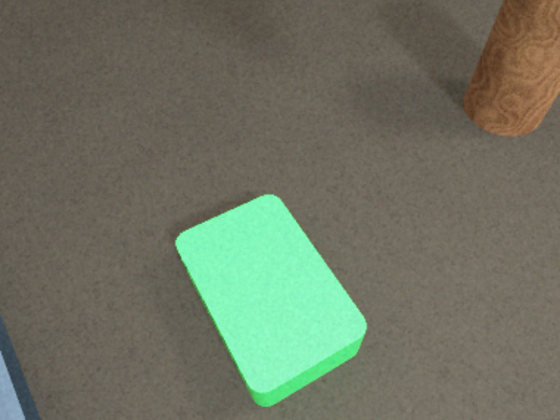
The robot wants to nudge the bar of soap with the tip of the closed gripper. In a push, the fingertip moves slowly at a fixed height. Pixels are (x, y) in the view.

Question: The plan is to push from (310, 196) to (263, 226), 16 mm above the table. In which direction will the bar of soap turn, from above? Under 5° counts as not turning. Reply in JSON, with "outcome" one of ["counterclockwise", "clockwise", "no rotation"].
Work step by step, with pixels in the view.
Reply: In the view, it goes mostly left.
The center of mass is at (267, 293). Projected to the push's height, it's at (267, 288).
The push's line passes above the center of mass.
Pushing left, above the center of mass, turns it counterclockwise.
Answer: {"outcome": "counterclockwise"}
